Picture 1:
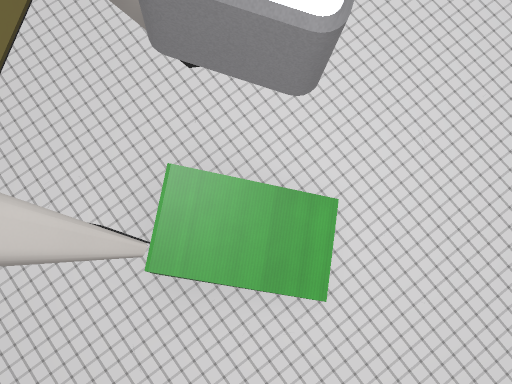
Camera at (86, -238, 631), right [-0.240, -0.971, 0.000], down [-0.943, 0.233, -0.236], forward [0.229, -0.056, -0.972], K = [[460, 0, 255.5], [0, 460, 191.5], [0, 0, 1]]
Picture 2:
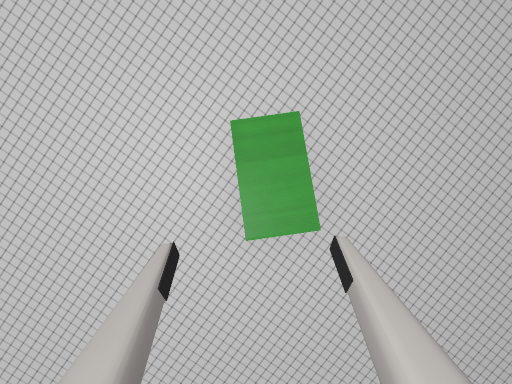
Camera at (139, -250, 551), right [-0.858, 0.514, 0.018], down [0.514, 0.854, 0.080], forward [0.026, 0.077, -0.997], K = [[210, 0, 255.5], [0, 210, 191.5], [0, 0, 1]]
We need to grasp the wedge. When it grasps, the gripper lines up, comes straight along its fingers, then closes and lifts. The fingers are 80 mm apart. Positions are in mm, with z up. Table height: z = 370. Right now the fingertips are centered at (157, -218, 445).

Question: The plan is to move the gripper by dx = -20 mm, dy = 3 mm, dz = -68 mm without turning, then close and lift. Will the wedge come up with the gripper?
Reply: Yes

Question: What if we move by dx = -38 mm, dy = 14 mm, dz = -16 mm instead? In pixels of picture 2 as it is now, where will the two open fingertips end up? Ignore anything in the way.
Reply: (254, 226) and (387, 221)

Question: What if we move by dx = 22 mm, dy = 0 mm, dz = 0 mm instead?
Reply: (140, 270) and (294, 264)
